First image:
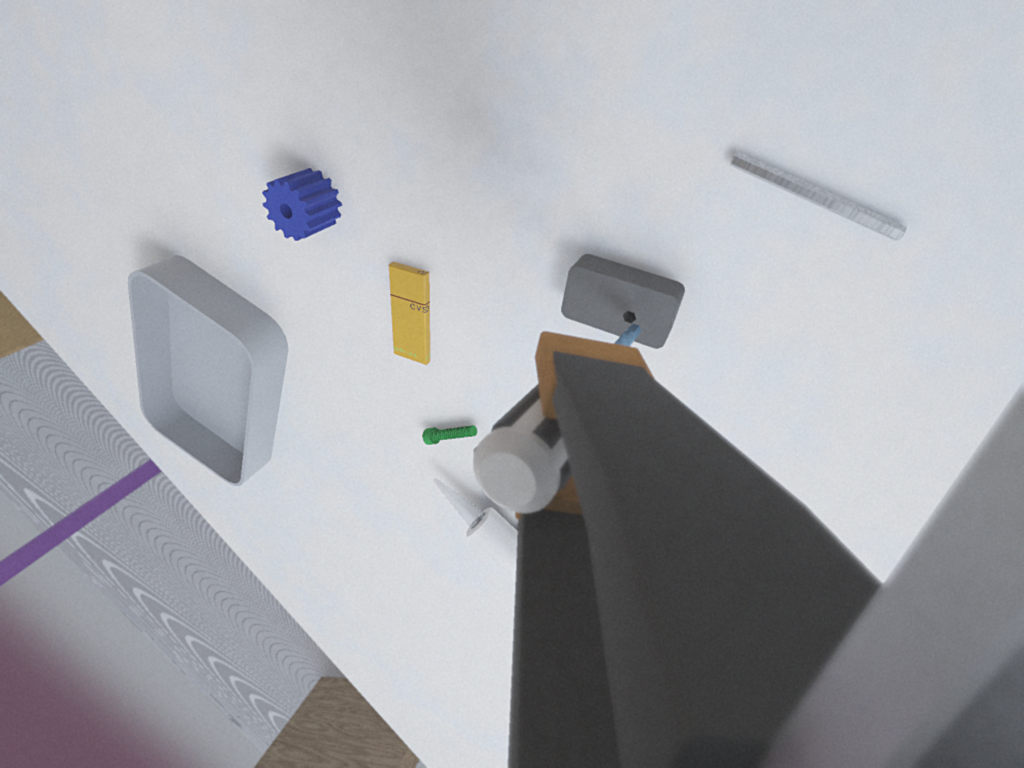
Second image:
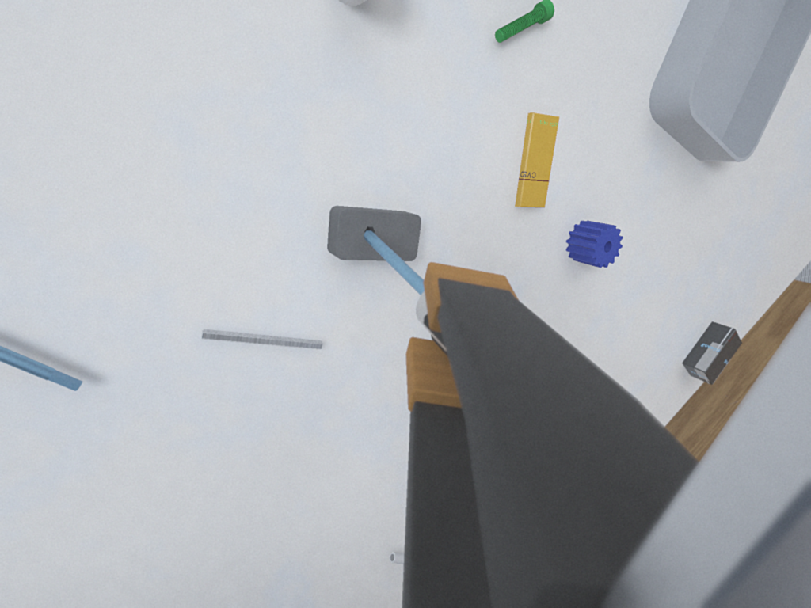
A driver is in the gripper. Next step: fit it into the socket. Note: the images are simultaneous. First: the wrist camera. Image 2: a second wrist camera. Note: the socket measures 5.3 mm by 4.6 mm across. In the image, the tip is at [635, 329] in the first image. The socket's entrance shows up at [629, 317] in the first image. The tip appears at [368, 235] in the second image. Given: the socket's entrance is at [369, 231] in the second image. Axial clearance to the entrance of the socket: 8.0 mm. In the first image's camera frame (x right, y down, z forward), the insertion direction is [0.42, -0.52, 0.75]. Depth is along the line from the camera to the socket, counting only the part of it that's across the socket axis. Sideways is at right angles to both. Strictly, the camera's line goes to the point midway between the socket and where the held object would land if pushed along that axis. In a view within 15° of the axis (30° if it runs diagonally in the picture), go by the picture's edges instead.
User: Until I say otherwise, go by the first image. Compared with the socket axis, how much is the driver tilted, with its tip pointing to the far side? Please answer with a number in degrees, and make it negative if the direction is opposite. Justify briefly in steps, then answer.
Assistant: Tip at [635, 329]
50 mm back along its center line: [596, 374]
If it were straight, that would be at [591, 405]
The difference has a component of 27.0 px to the near side
At about 2.77 px/mm, that's 27.0 / 2.77 = 9.7 mm
Its back end leans asin(9.7 / 50) = 11° that way, so its tip points to the far side
So: +11

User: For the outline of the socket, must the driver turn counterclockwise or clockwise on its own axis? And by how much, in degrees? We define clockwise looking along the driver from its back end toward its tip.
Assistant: 1° clockwise
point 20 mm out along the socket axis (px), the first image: [614, 341]
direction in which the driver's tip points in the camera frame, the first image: [0.40, -0.34, 0.85]
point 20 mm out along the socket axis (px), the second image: [388, 239]
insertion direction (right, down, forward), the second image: [-0.46, -0.30, 0.84]
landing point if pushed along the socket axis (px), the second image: [361, 232]
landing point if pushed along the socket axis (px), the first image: [640, 320]

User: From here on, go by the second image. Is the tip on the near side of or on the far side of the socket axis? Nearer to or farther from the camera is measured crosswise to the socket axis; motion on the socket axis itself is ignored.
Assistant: near side

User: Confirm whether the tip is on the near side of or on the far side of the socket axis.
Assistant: near side
